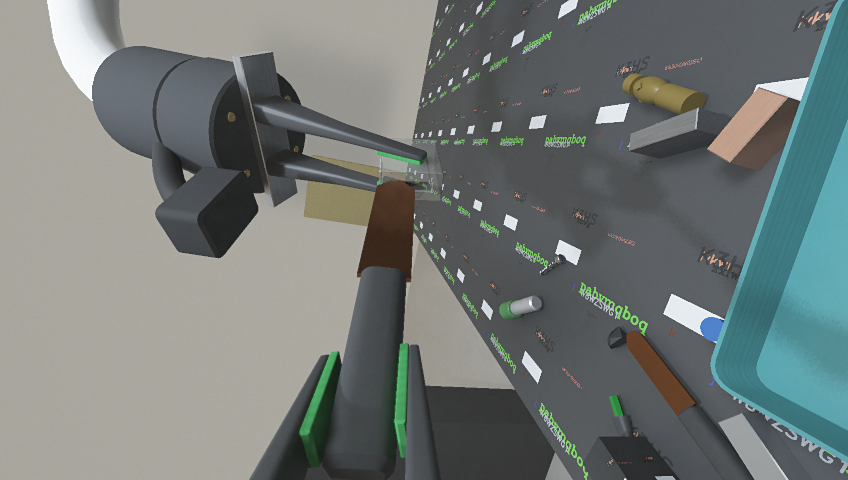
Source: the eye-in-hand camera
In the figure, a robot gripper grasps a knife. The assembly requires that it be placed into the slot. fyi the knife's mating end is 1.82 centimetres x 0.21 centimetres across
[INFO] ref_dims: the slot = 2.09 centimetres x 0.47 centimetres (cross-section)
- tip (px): (397, 181)
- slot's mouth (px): (411, 186)
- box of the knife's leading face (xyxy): [390, 180, 403, 183]
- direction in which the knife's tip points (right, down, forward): [0.00, -0.62, 0.79]
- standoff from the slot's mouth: 3.6 mm
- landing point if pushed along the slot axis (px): (397, 178)
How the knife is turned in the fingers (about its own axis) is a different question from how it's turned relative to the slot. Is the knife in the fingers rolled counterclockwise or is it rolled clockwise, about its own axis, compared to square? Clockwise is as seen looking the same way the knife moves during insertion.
clockwise
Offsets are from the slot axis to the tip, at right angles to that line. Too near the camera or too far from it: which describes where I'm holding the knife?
Too near the camera.
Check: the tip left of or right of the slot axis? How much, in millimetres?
left, 7.1 mm
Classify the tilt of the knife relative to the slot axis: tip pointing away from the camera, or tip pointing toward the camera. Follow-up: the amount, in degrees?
0 degrees
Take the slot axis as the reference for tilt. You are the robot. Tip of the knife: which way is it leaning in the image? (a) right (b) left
a
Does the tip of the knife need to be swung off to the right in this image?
No.
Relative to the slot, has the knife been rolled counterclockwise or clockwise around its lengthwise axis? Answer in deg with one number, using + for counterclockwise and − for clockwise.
-4
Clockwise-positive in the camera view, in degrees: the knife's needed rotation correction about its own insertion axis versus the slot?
-4°
